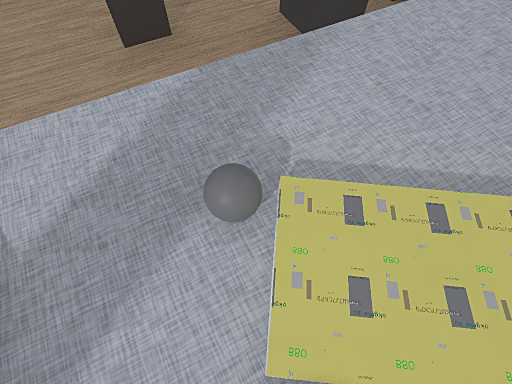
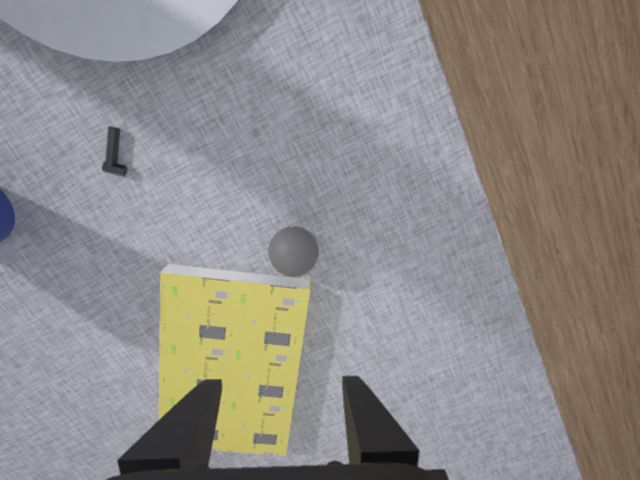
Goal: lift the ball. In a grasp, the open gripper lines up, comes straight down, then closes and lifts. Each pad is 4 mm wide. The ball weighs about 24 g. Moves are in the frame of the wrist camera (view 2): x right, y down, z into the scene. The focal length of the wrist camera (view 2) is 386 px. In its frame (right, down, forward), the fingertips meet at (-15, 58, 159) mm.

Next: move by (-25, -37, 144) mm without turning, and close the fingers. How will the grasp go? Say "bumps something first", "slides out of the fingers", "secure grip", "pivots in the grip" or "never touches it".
never touches it

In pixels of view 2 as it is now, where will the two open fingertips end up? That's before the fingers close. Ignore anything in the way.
(237, 267) and (299, 266)

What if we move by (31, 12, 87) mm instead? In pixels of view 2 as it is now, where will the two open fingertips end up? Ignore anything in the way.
(306, 351) and (382, 349)

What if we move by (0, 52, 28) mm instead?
(236, 470) and (338, 467)

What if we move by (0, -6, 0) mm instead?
(223, 368) and (343, 365)

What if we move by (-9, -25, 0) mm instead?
(200, 321) and (320, 318)
